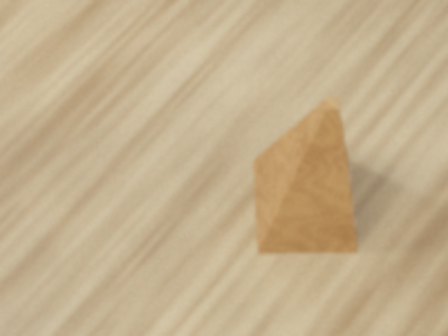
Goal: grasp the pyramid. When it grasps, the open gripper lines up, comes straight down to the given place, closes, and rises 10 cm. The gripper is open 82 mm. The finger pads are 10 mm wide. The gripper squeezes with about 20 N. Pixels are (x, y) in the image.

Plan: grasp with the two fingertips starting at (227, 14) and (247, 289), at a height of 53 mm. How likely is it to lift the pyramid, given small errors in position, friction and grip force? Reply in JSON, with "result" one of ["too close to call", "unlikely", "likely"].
{"result": "unlikely"}
